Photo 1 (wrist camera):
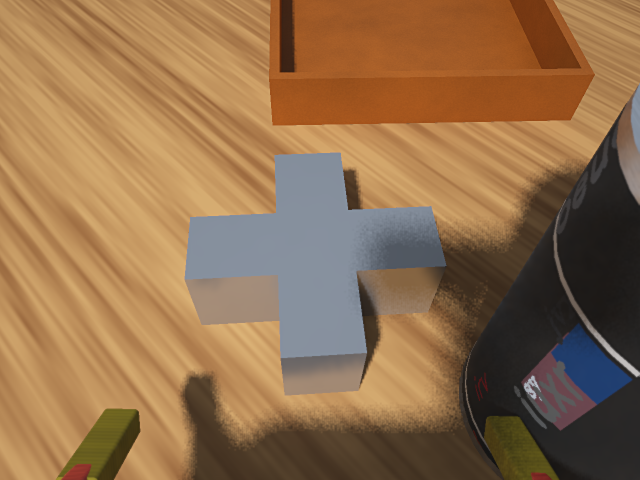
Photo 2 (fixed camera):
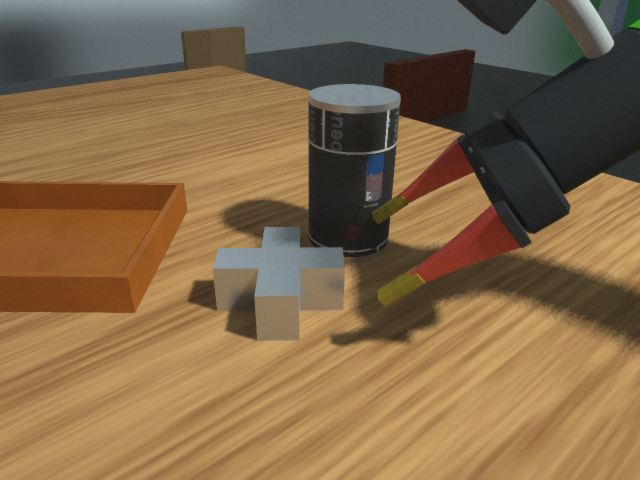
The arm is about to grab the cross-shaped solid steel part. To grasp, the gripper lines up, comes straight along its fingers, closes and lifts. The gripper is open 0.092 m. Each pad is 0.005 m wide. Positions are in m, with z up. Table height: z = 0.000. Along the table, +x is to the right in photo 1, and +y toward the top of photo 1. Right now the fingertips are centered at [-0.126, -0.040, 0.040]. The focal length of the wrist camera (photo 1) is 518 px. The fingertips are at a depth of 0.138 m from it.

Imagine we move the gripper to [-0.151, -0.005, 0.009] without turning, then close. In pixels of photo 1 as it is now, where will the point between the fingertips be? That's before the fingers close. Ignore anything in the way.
[244, 347]

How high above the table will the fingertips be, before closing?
0.009 m

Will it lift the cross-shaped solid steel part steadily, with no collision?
No

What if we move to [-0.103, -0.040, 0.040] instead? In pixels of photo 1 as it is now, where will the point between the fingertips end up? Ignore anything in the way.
[400, 424]
